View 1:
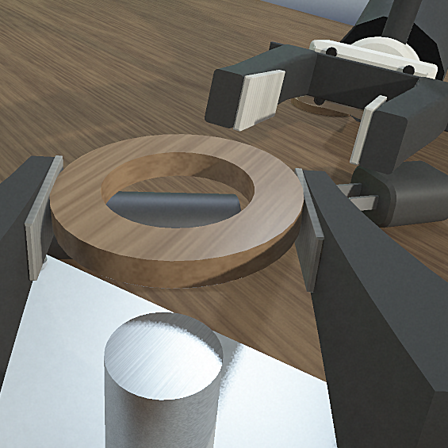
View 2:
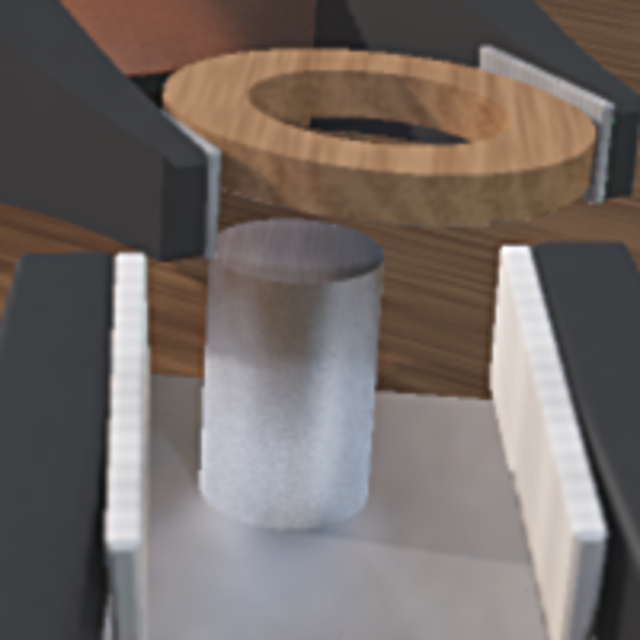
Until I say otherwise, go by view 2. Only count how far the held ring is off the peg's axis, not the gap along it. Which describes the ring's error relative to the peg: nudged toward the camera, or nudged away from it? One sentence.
It's nudged toward the camera.

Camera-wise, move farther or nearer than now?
Farther

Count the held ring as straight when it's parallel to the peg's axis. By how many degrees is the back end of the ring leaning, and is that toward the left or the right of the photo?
2°, toward the right.

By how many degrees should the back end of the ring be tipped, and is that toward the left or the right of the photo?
2°, toward the left.

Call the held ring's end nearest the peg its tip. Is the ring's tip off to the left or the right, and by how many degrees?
The left, 2°

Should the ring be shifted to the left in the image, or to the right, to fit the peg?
It should be shifted to the left.
